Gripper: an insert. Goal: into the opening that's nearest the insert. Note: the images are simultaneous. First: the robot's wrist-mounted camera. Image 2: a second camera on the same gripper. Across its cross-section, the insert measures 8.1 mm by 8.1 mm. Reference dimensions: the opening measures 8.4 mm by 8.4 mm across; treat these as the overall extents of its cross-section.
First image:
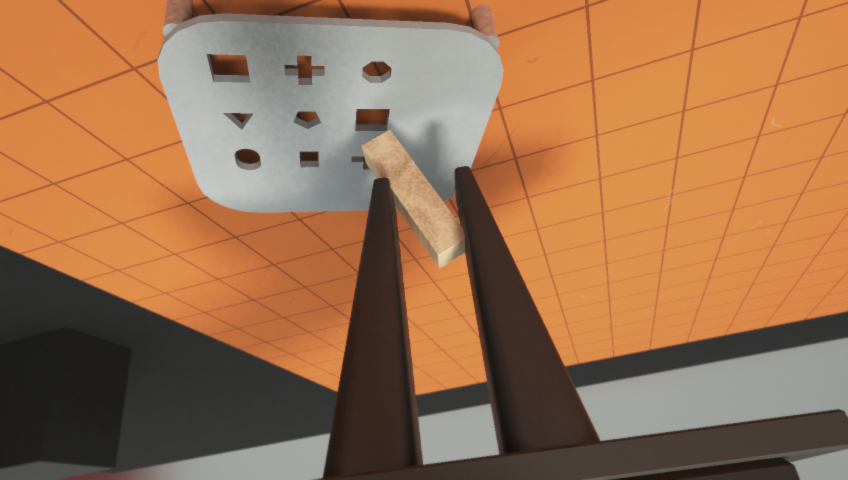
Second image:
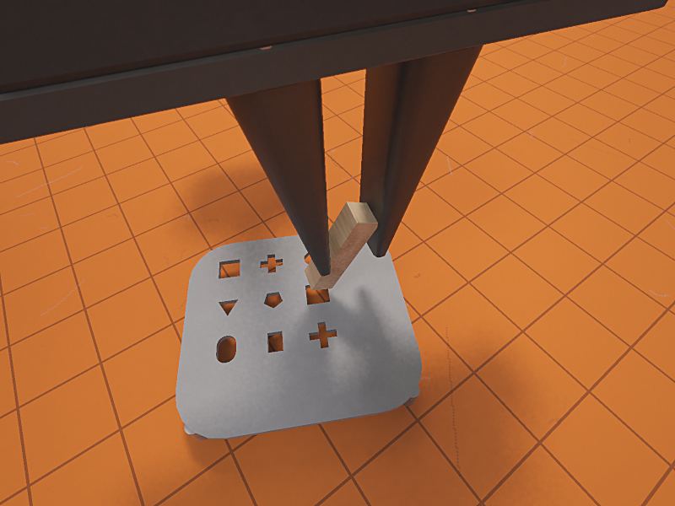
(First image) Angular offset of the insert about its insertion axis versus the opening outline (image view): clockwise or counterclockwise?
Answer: counterclockwise

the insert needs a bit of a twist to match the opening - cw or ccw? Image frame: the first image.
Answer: cw

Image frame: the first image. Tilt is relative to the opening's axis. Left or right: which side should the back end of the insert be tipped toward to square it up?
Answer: Left

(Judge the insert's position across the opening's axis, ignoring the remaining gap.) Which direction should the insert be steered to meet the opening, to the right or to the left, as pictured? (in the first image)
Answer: It should be steered to the left.

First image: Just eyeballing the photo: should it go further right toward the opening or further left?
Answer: It should go further left.

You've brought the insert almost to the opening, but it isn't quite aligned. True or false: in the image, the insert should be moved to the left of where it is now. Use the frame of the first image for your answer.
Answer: True

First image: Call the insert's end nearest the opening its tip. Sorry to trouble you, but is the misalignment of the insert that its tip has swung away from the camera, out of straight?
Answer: No

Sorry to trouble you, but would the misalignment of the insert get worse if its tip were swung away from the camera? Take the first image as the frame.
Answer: No
